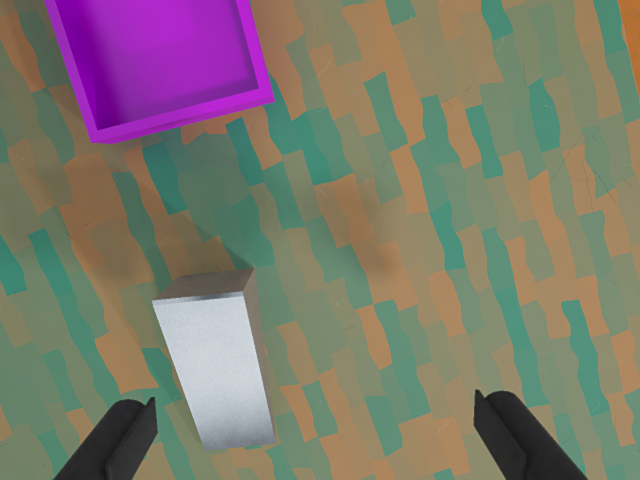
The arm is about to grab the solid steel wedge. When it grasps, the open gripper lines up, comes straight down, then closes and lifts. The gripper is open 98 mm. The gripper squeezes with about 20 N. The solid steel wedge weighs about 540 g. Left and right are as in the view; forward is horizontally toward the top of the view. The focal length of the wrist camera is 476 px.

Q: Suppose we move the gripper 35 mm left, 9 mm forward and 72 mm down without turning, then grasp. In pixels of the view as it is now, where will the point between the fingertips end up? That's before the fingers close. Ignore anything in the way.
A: (236, 309)

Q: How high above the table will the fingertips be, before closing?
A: 12 mm

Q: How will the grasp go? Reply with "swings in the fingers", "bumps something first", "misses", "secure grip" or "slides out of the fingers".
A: secure grip

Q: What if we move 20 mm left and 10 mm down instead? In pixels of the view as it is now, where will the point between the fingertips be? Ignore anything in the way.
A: (253, 395)
